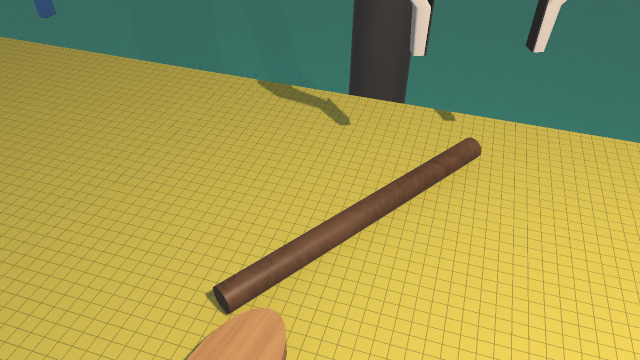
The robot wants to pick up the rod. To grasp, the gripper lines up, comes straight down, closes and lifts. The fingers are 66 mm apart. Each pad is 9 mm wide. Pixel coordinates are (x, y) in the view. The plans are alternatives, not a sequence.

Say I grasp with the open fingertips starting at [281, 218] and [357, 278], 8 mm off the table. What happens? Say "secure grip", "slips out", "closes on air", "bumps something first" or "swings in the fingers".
secure grip

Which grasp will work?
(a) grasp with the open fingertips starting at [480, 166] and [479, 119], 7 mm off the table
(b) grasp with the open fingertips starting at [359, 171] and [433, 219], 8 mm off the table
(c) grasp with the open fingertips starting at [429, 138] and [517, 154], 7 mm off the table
(b)

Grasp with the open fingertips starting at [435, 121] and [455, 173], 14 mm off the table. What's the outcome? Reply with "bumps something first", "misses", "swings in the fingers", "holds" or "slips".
slips

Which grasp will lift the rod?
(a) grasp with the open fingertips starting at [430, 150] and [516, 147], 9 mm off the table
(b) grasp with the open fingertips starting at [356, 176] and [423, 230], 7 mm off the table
(b)

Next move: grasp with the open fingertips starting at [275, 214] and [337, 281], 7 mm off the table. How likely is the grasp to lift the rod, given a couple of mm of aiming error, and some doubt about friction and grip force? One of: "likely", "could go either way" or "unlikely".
likely
